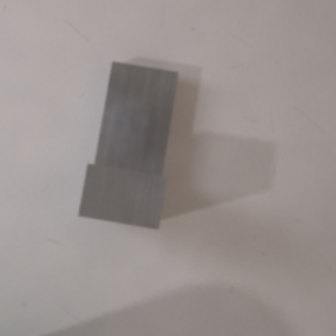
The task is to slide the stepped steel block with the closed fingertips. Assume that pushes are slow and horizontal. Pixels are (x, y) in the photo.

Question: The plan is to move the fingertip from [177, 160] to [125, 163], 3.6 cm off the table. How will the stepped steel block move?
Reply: It slides along with almost no turn.
